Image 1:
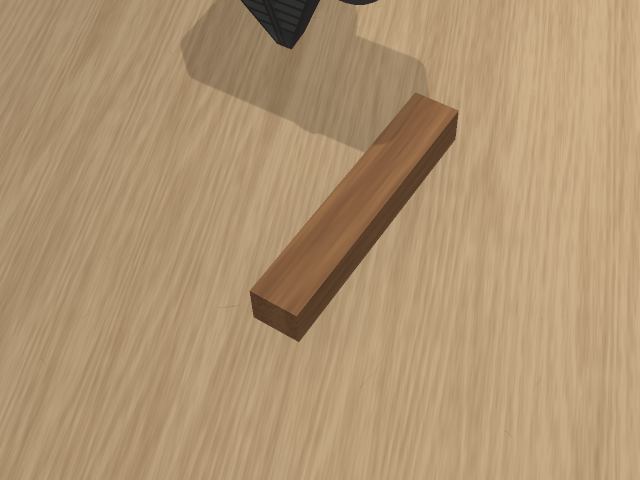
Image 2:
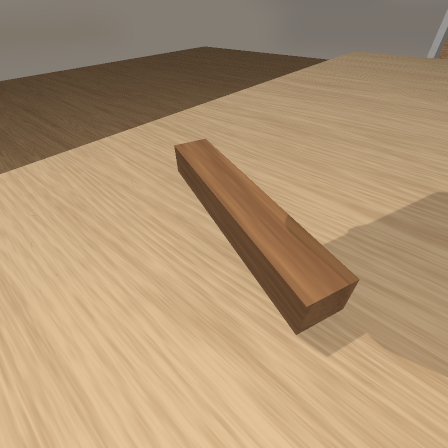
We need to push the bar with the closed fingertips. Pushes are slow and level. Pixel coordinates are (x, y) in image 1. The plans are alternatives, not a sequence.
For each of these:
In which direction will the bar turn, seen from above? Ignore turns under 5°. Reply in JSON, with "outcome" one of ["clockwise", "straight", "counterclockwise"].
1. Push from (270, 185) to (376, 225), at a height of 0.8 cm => {"outcome": "counterclockwise"}
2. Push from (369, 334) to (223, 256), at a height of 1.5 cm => {"outcome": "clockwise"}
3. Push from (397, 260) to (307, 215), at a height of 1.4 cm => {"outcome": "clockwise"}
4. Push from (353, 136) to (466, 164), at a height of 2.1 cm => {"outcome": "clockwise"}
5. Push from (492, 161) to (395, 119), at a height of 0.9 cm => {"outcome": "counterclockwise"}
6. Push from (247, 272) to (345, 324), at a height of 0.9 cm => {"outcome": "counterclockwise"}
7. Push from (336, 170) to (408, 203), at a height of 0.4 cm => {"outcome": "clockwise"}
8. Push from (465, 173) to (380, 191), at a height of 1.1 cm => {"outcome": "counterclockwise"}
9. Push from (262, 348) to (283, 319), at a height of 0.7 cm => {"outcome": "straight"}
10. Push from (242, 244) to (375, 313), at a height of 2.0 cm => {"outcome": "counterclockwise"}
